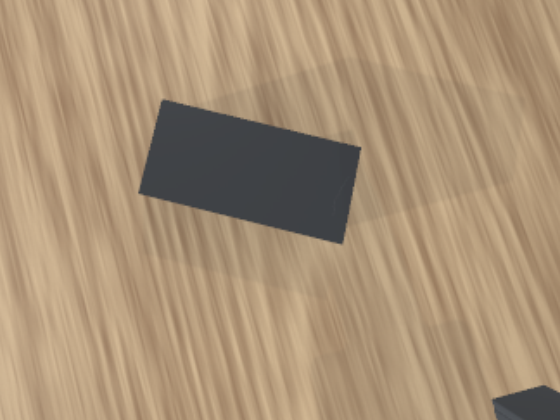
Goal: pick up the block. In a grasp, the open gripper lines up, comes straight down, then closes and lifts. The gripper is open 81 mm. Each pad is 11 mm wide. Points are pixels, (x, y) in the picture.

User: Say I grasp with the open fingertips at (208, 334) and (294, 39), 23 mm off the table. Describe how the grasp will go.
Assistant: It's held firmly, and lifts cleanly.
